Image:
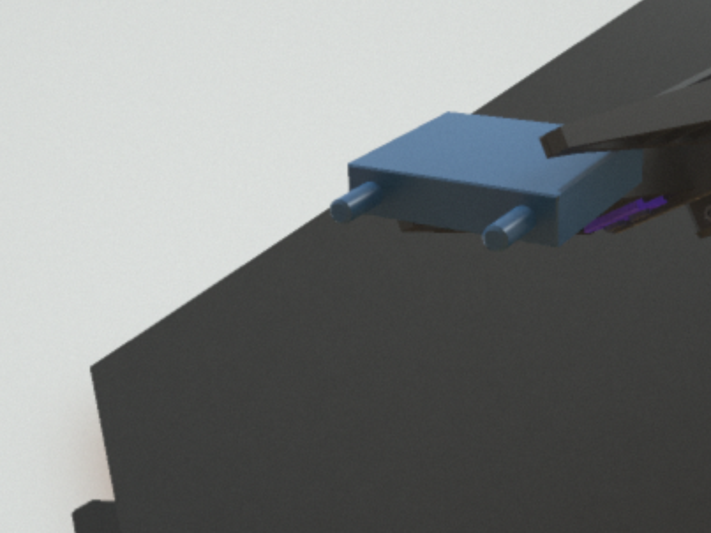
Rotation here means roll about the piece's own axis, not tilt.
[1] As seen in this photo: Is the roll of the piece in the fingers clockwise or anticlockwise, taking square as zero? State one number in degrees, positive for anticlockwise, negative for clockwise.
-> -32
